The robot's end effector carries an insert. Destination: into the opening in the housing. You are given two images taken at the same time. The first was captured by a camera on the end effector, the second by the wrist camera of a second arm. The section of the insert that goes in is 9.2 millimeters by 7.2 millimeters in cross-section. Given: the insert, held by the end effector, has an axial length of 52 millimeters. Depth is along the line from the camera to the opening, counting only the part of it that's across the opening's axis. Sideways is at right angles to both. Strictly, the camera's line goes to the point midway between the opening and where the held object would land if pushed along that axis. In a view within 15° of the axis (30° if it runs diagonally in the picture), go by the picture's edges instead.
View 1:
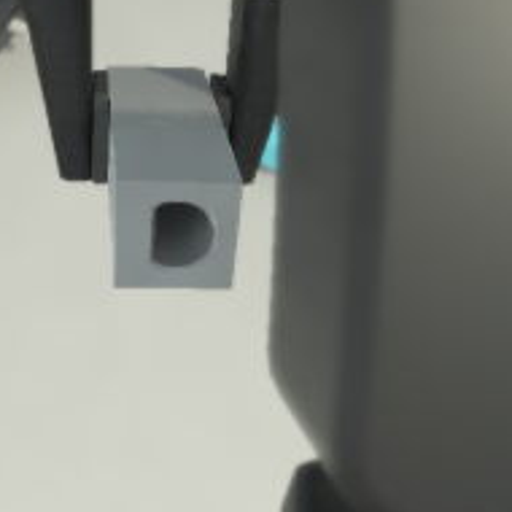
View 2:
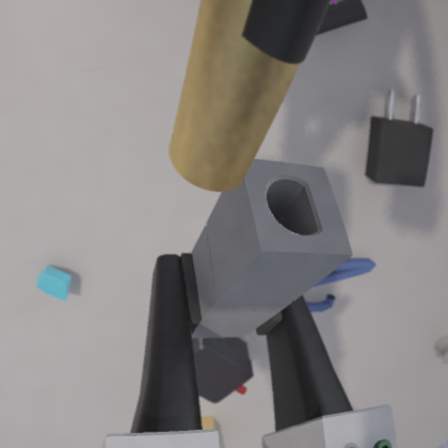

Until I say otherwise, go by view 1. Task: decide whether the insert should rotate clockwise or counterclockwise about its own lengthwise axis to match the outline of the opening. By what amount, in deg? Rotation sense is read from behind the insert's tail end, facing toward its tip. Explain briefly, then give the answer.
Across its tip, its midline runs from (292, 267) to (348, 270)
Matched to the opening, that would run from (292, 267) to (348, 270)
So it's rolled about 0°
So: 0 degrees
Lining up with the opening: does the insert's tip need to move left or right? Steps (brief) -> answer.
Tip at (320, 269), opening at (176, 236)
Gap along the axis ≈ 9.1 mm
Pushed straight in, it lands at (305, 231)
Its miss has a component of 125.5 px right
Scale that way ≈ 8.0 px/mm
Offset = 125.5 / 8.0 = 15.7 mm
So: left
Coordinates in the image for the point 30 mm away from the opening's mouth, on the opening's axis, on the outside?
(200, 383)
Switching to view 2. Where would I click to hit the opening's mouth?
(297, 204)
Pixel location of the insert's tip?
(209, 159)
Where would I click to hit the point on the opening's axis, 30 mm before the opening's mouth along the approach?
(417, 29)
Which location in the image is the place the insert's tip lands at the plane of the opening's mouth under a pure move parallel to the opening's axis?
(191, 205)
